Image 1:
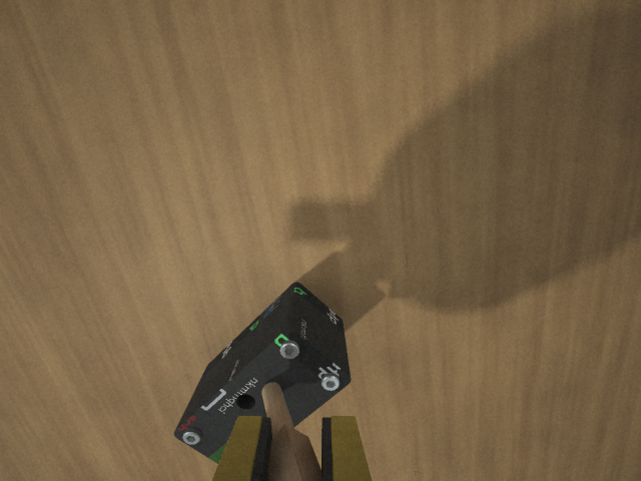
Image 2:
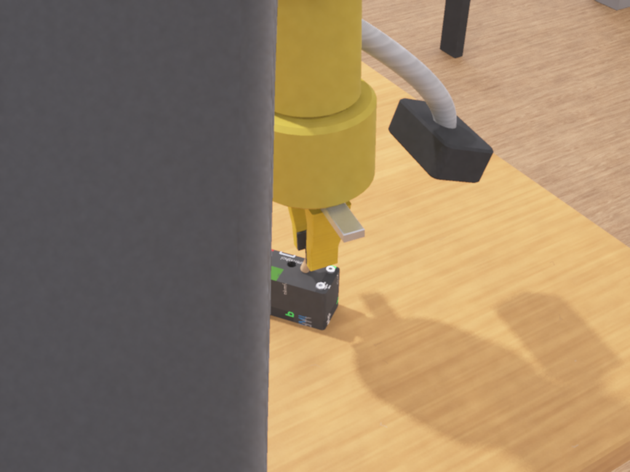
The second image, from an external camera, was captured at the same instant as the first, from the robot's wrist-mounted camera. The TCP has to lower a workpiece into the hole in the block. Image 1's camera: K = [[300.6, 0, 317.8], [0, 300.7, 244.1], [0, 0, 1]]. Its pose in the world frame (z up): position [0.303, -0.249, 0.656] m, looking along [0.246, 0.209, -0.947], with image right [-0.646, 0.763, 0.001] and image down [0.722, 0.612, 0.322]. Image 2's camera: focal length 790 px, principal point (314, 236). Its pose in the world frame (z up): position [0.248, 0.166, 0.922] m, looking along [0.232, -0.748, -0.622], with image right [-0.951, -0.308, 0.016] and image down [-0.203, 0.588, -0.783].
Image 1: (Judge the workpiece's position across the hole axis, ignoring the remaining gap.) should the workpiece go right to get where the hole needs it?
no
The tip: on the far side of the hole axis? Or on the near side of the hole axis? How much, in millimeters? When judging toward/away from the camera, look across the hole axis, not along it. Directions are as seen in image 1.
7.9 mm to the near side
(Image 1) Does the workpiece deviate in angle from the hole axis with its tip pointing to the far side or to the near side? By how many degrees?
14 deg to the far side
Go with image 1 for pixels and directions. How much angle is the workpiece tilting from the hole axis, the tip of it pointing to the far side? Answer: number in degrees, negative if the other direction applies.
14
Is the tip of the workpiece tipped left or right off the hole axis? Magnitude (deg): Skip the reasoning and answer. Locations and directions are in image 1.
16 deg left
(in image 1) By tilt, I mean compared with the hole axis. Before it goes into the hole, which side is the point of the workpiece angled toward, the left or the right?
It's angled toward the left.
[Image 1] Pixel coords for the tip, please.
(271, 391)
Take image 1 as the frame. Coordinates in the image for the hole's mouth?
(245, 401)
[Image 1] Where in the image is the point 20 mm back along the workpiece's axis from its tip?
(284, 436)
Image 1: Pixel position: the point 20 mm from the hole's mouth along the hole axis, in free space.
(229, 462)
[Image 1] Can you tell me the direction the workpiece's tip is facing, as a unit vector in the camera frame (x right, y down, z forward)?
[-0.32, -0.15, 0.94]
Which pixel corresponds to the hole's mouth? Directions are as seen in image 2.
(291, 264)
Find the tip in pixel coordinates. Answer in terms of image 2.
(304, 268)
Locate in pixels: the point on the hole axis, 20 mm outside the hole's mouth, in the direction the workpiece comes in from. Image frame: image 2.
(291, 240)
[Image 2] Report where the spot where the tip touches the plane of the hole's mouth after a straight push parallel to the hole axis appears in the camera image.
(304, 270)
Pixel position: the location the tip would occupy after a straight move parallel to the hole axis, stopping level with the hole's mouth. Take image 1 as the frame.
(271, 387)
